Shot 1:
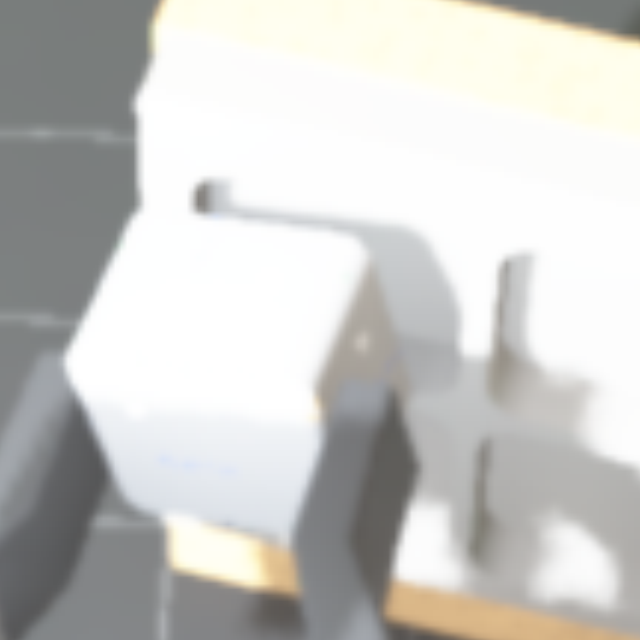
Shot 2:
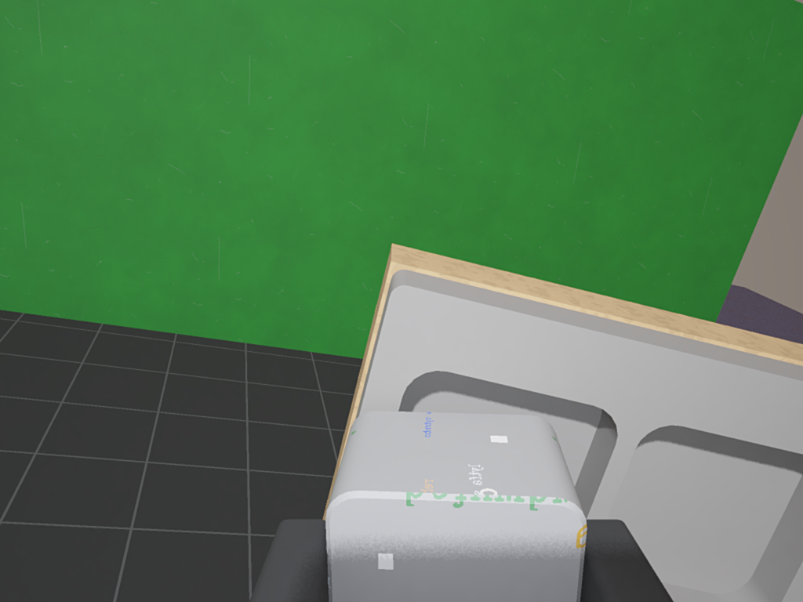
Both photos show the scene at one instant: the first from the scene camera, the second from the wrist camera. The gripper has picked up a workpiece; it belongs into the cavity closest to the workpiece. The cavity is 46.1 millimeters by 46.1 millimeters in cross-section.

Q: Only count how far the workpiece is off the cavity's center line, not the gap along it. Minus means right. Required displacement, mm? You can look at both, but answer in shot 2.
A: -9 mm
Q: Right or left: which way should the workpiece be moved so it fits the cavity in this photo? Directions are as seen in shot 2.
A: right
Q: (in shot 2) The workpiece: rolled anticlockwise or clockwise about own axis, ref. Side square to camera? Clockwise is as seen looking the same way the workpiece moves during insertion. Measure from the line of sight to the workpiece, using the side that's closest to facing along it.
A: Clockwise
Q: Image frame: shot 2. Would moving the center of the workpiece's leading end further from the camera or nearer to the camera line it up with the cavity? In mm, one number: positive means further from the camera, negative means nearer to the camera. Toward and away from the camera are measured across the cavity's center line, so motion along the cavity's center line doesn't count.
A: -1
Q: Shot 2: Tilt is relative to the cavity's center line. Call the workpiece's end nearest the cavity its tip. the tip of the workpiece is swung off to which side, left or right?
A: right
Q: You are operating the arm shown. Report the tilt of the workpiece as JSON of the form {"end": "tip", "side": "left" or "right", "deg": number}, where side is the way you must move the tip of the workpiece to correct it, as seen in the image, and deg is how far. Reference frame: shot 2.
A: {"end": "tip", "side": "left", "deg": 3}
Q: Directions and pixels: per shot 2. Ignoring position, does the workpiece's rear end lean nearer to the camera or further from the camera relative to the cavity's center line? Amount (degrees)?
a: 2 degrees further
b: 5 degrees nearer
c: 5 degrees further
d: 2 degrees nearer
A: d
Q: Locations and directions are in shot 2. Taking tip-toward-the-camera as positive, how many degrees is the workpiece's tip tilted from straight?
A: -2 degrees
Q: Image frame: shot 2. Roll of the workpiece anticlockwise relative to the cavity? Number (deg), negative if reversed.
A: 14
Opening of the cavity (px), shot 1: [327, 287]
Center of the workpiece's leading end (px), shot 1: [276, 306]
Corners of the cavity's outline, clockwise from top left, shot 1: [188, 164], [472, 232], [457, 403], [192, 338]
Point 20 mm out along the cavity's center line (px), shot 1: [293, 384]
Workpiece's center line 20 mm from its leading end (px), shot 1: [234, 401]
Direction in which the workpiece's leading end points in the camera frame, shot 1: [0.31, -0.82, 0.47]
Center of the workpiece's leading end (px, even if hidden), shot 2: [450, 501]
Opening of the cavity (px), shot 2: [489, 484]
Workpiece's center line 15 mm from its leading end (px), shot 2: [451, 547]
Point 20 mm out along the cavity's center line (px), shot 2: [503, 545]
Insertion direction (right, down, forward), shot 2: [0.00, -0.30, 0.95]
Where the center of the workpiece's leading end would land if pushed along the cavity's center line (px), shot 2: [449, 493]
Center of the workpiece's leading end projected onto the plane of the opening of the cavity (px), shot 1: [281, 292]
